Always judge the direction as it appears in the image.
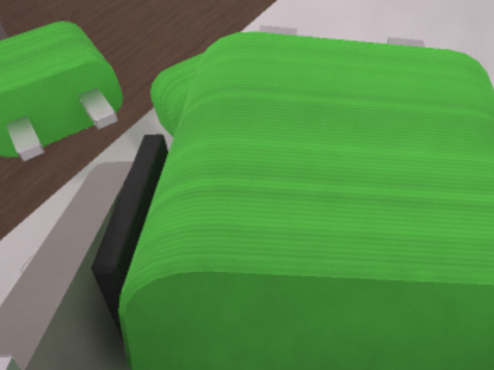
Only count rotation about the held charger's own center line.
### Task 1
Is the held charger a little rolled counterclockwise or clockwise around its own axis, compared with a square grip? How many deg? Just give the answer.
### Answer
8.2 degrees clockwise
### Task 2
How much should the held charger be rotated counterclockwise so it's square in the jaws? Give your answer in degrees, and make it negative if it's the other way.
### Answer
8.2
